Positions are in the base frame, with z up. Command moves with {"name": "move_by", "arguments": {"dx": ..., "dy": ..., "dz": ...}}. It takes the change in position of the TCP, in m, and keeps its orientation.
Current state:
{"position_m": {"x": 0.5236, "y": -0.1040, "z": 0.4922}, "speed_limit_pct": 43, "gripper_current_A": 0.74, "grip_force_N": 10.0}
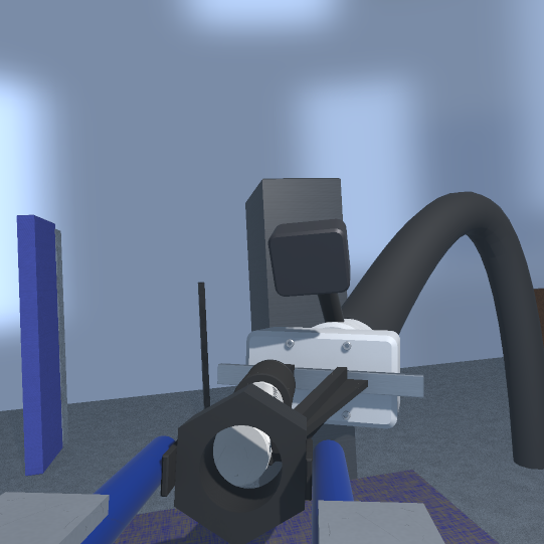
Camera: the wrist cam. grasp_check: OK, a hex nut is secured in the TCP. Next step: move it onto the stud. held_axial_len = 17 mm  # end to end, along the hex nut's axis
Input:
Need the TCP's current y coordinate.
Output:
-0.1040 m
